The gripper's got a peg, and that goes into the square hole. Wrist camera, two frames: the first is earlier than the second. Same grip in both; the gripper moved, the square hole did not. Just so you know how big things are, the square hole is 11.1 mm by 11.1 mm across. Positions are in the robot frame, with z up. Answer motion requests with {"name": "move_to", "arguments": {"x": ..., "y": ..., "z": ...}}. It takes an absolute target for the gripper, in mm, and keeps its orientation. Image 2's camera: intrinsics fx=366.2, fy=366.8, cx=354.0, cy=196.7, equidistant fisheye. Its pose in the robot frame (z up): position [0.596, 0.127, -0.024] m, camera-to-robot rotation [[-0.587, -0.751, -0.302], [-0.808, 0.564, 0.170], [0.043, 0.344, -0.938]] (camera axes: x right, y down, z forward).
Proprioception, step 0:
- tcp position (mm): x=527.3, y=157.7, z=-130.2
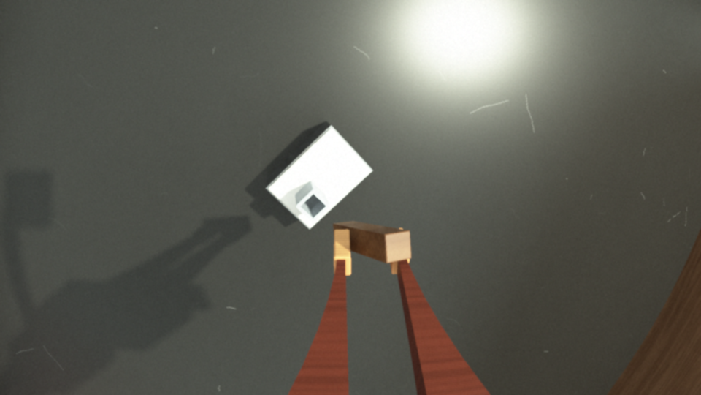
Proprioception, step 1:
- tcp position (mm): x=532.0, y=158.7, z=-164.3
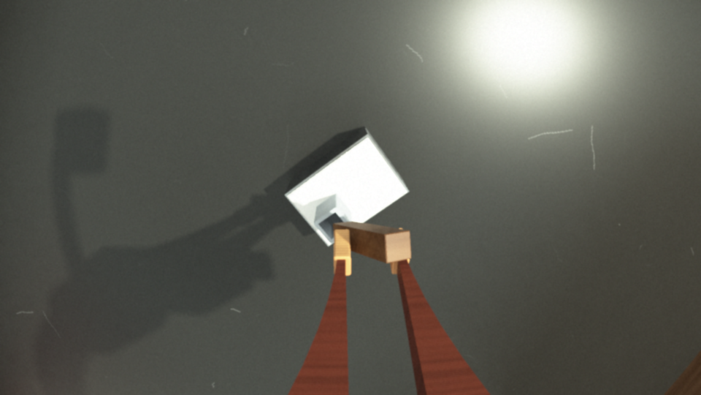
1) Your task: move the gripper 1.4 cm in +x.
{"name": "move_to", "arguments": {"x": 546.0, "y": 158.7, "z": -164.3}}

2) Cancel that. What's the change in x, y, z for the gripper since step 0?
x=4.7, y=1.0, z=-34.1

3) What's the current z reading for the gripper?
-164.3 mm
